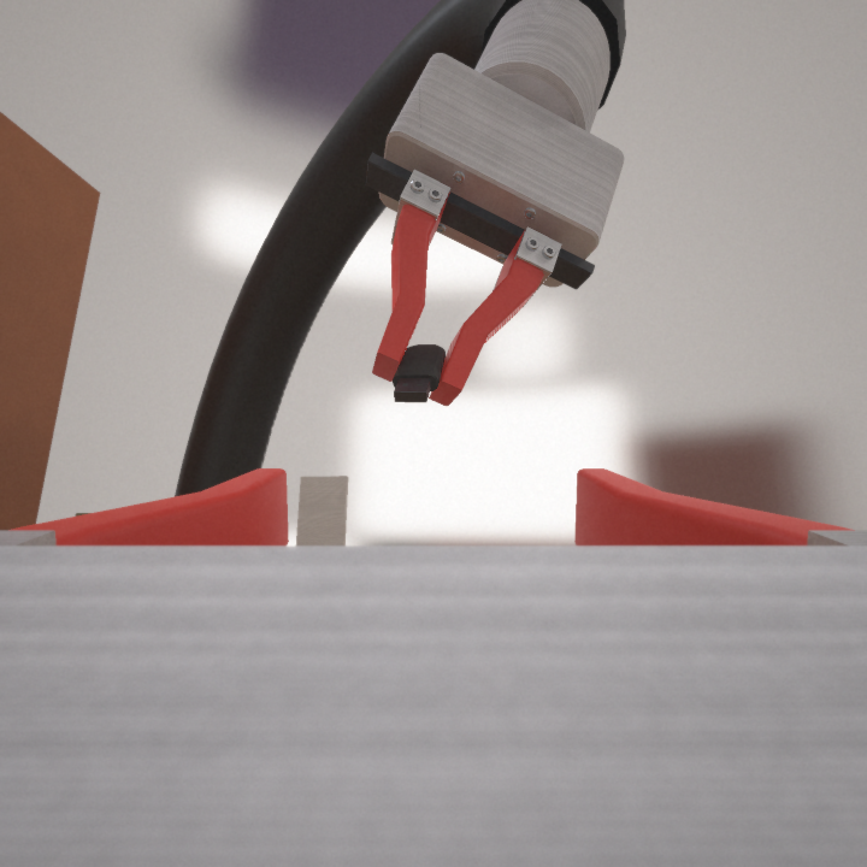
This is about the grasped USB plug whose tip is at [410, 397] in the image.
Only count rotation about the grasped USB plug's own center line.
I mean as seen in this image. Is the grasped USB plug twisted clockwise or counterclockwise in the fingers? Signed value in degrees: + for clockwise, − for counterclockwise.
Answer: -25
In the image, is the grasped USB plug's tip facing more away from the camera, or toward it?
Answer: toward
